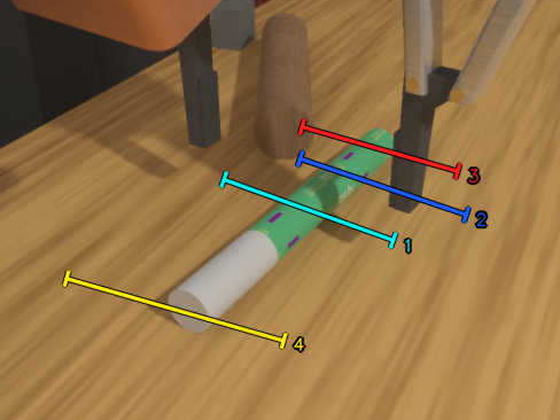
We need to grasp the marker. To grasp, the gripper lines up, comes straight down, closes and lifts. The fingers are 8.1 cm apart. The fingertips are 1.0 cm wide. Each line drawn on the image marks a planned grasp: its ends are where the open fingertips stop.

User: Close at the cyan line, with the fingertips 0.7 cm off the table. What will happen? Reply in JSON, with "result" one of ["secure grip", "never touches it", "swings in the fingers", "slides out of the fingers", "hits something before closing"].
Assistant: {"result": "secure grip"}
